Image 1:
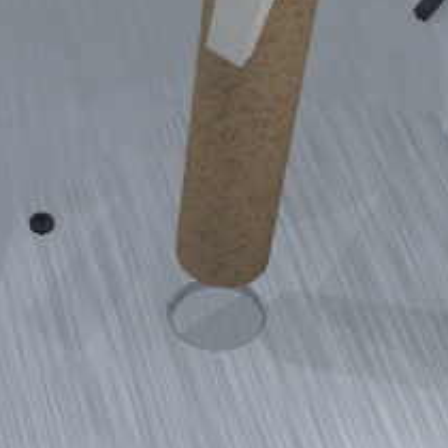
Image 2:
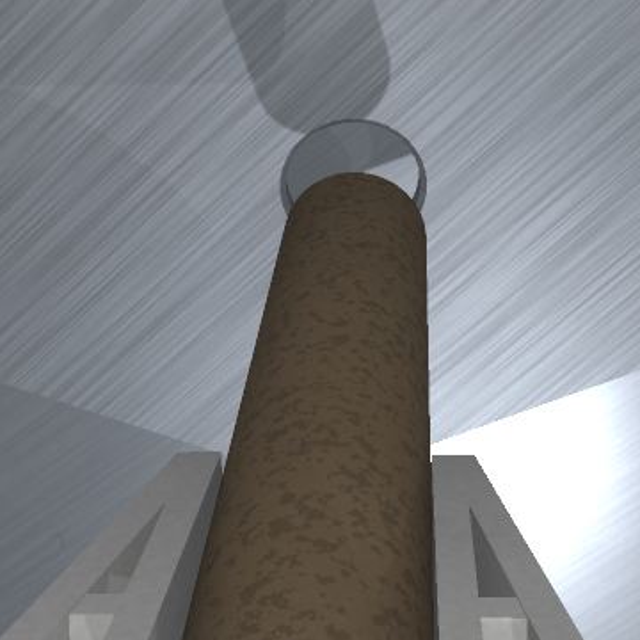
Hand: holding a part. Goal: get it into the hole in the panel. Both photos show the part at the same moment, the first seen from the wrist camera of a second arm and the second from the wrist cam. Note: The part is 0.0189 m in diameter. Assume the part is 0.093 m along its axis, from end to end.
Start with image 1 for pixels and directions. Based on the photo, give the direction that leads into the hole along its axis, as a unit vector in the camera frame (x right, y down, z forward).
[-0.01, 0.54, 0.84]
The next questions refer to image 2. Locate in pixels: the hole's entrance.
(353, 187)
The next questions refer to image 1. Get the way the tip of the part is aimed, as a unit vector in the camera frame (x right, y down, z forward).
[-0.11, 0.56, 0.82]
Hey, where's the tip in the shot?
(222, 251)
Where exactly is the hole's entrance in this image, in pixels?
(217, 309)
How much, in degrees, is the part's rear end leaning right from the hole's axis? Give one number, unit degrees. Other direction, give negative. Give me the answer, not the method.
5.5
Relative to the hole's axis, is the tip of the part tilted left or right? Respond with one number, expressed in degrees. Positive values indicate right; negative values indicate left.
-5.5
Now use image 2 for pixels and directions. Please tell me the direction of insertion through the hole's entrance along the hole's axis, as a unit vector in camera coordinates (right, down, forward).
[-0.08, -0.40, 0.91]
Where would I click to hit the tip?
(355, 239)
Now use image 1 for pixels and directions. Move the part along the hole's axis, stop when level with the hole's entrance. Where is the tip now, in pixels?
(222, 310)
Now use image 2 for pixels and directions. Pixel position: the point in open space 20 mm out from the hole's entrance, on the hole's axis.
(358, 249)
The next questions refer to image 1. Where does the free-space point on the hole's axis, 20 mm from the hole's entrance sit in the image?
(217, 248)
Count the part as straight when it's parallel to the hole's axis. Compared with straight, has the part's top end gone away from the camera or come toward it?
Away
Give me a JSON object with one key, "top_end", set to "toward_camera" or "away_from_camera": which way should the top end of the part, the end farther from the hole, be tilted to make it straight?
{"top_end": "toward_camera"}
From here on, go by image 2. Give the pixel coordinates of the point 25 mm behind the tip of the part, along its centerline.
(345, 322)
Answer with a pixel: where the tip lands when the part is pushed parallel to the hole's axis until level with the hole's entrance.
(351, 181)
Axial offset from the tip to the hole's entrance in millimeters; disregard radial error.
19.0 mm
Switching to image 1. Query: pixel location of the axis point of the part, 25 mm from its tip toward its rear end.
(236, 161)
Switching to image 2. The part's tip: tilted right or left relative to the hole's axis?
right
